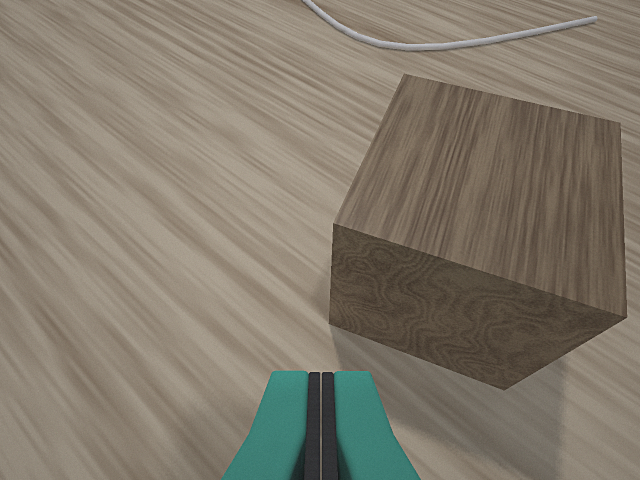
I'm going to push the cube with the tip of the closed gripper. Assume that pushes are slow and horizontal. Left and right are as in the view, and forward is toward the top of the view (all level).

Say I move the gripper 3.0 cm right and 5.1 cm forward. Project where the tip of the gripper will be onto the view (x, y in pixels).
(427, 211)

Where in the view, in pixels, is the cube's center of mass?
(455, 236)

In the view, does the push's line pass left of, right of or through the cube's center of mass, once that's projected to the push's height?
Left of it

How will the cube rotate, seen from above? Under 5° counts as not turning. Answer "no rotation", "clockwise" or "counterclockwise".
clockwise

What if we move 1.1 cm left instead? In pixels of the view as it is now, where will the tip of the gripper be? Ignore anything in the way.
(270, 402)

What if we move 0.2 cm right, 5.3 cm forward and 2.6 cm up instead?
(331, 135)

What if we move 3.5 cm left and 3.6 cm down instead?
(199, 428)

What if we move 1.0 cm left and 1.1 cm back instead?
(269, 462)
